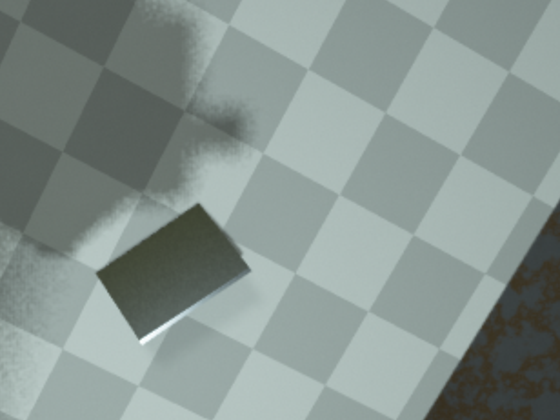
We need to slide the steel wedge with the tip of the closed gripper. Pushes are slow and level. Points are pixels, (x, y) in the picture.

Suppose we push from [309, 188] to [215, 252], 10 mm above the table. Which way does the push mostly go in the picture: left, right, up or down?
left

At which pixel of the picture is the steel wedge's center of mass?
[174, 279]

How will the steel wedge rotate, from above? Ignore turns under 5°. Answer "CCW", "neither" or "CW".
neither
